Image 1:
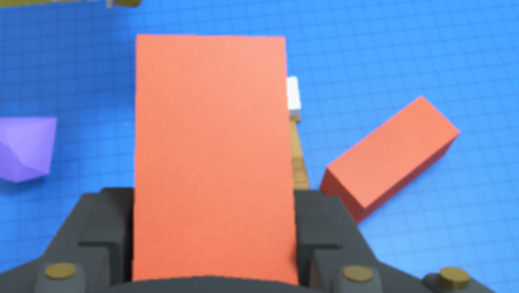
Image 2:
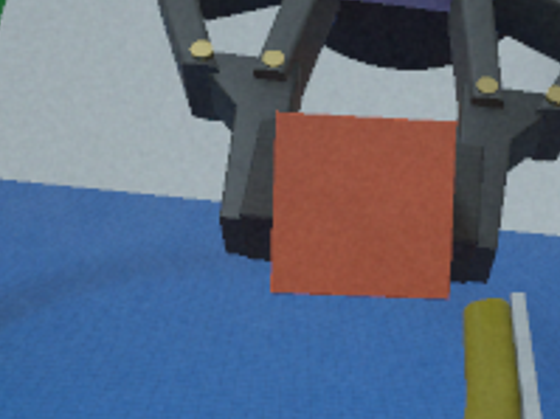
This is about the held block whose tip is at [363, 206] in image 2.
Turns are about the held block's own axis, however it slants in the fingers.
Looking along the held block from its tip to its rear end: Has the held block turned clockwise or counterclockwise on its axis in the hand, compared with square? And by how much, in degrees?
counterclockwise, 4°
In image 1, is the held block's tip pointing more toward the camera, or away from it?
away
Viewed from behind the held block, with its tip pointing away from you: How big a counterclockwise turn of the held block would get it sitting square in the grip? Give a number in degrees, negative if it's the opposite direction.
4
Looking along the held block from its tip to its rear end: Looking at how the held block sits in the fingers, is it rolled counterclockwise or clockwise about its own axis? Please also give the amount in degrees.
counterclockwise, 4°
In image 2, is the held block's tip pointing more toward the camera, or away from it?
toward
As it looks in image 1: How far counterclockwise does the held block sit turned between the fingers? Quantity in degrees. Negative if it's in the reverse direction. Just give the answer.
-4
